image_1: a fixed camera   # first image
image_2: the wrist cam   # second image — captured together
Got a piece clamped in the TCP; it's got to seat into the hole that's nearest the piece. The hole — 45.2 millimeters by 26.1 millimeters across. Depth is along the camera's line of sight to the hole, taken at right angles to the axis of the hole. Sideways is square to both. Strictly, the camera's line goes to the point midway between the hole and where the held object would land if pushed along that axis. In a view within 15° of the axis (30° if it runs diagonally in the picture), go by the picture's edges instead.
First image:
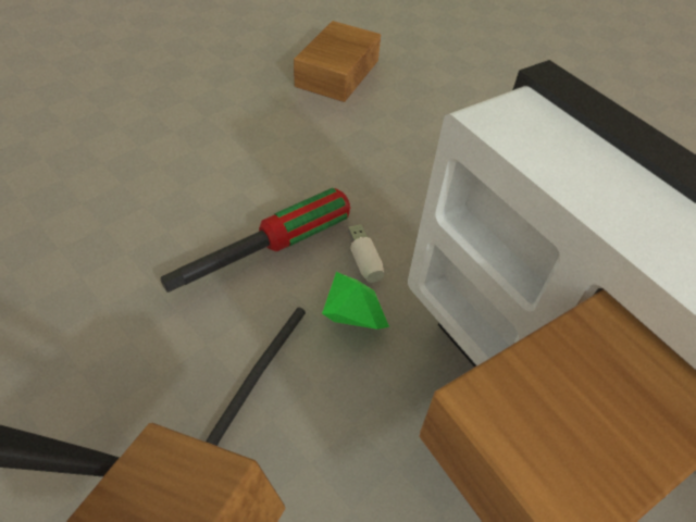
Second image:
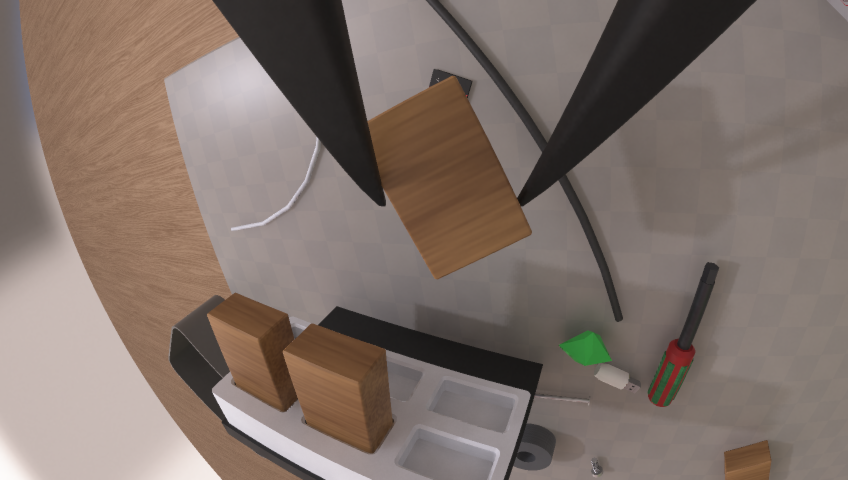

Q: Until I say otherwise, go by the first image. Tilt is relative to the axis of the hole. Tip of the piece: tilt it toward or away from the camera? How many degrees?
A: Toward, 15°

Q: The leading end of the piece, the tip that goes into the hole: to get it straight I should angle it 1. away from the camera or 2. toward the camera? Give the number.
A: 2

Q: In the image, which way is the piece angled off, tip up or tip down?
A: Tip up

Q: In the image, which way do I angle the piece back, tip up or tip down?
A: Tip down

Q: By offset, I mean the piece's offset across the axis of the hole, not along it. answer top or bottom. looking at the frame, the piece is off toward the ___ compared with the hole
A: bottom

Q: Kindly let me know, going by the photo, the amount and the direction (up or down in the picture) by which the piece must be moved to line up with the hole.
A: Up, 5.1 mm

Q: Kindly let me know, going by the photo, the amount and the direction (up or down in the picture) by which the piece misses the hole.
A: Down, 5.1 mm
